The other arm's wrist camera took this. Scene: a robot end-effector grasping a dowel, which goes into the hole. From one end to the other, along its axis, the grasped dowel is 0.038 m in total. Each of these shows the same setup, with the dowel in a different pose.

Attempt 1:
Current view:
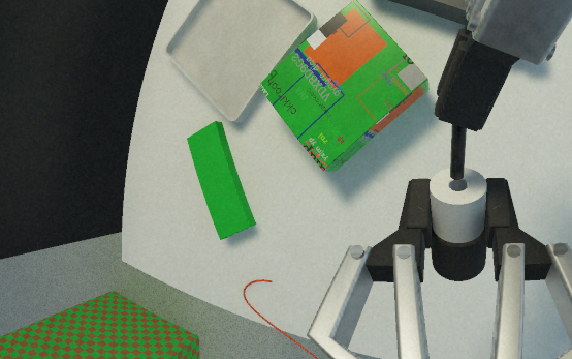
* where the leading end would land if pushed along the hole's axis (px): (456, 183)
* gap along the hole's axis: 3.0 mm

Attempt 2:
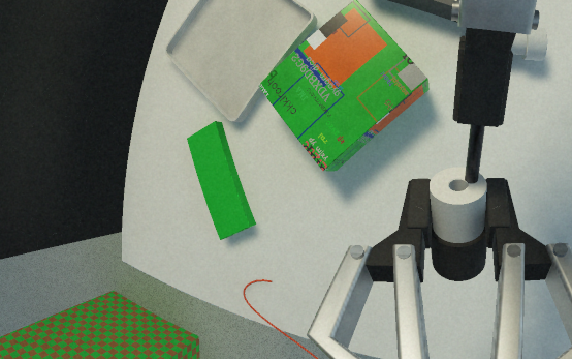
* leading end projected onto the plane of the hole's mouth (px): (471, 184)
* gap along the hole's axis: 1.6 mm

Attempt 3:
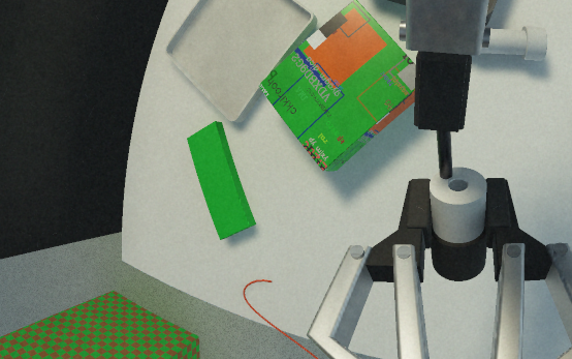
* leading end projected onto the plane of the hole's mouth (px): (446, 178)
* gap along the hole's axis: 0.9 mm

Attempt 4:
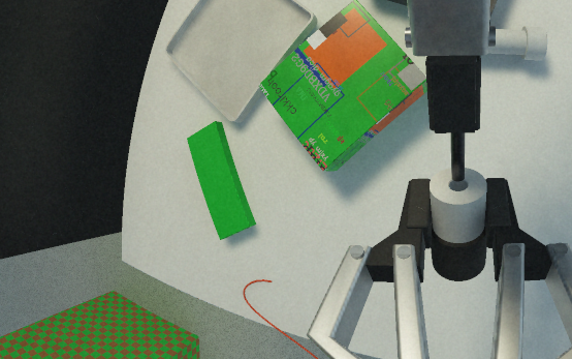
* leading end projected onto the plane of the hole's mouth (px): (458, 178)
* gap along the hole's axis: 0.2 mm

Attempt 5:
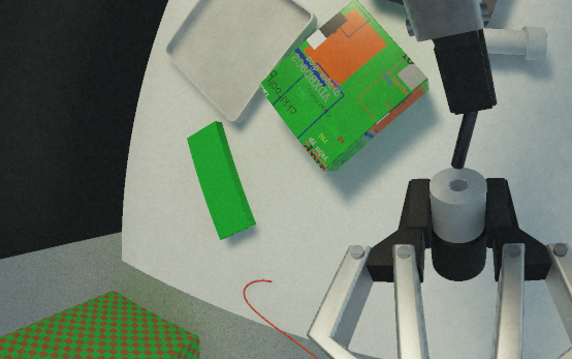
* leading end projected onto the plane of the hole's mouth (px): (456, 176)
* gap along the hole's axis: 4.2 mm

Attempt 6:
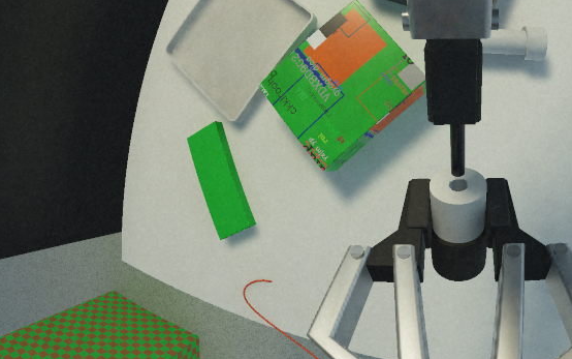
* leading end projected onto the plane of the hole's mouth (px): (458, 184)
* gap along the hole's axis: 4.8 mm

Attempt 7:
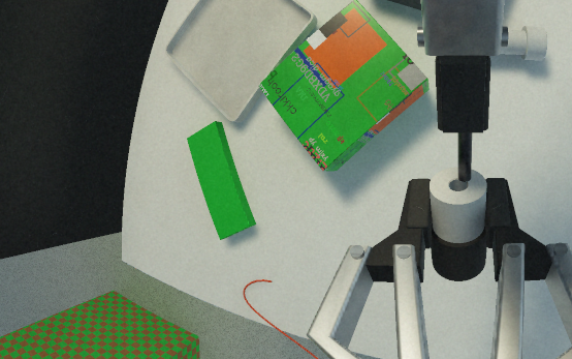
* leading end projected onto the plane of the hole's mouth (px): (464, 179)
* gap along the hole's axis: 0.2 mm
